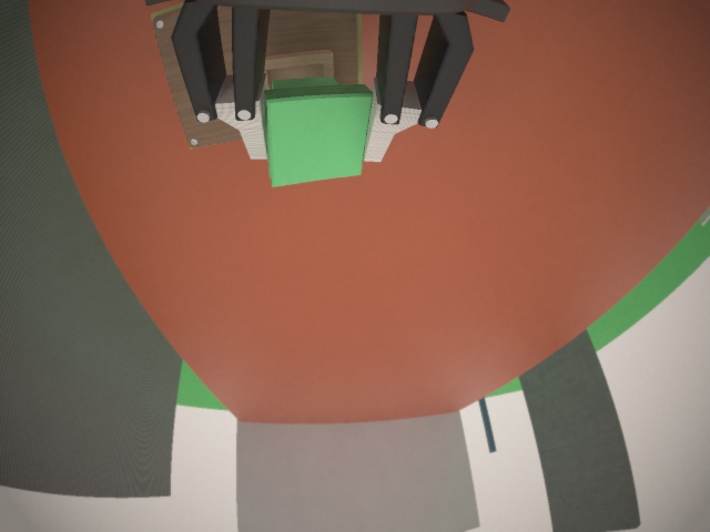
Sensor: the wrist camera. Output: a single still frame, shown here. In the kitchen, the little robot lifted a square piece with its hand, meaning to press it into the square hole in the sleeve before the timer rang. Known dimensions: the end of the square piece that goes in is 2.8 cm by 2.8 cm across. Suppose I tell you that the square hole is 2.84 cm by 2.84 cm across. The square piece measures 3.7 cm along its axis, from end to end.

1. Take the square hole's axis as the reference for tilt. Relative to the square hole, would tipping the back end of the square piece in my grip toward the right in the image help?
No

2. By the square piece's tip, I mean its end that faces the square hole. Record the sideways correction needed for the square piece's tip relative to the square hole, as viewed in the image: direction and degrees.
Right, 15°

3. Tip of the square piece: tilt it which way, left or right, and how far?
15° to the right

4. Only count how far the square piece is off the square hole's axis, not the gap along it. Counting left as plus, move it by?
3.4 mm

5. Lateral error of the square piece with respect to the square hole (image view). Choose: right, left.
Right

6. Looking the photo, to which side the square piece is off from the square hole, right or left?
Right

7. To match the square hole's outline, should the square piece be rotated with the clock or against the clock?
against
